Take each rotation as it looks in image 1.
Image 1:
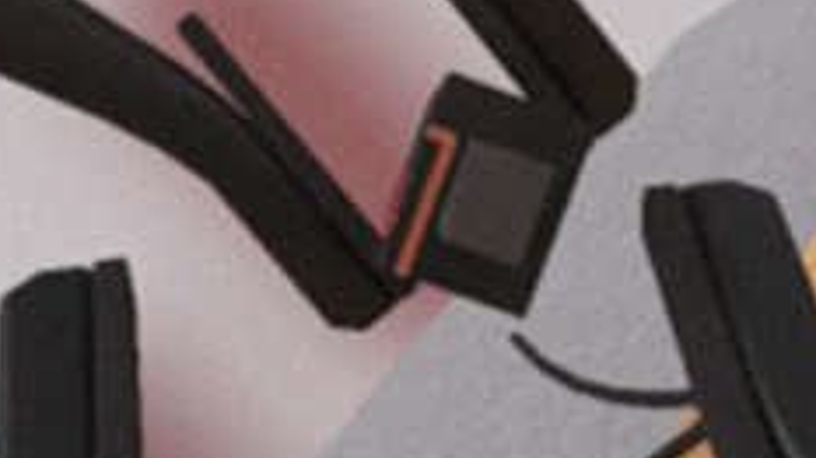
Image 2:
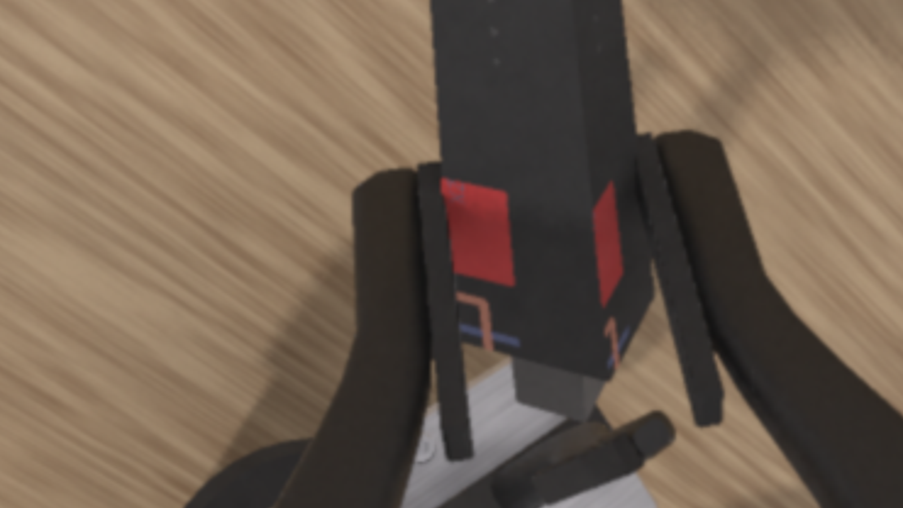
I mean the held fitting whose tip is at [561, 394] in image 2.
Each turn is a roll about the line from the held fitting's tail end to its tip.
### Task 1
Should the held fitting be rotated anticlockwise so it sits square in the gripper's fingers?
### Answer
no
